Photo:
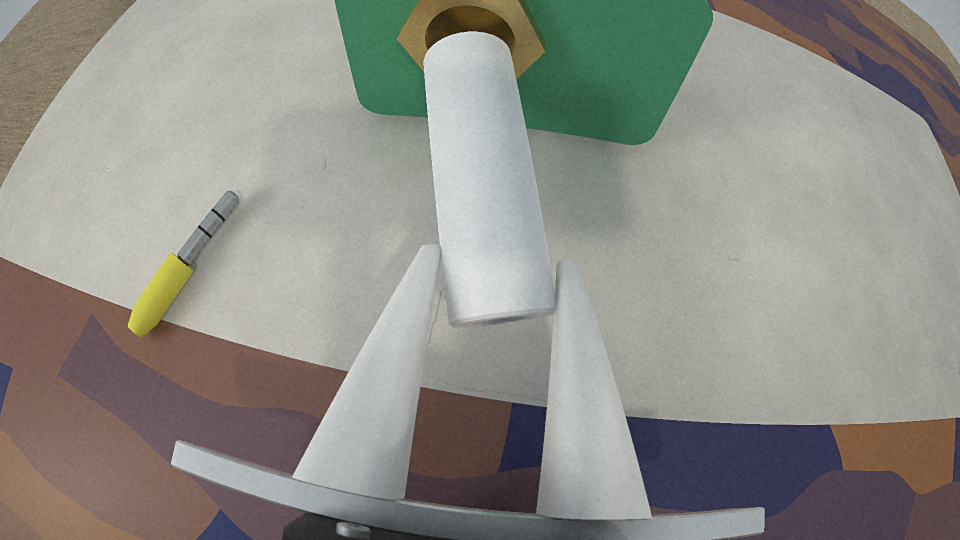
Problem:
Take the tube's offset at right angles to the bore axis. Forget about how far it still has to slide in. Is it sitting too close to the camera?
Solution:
No

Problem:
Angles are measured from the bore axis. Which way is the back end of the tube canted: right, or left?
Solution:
It's canted right.

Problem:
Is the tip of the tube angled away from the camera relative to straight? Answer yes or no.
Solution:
no
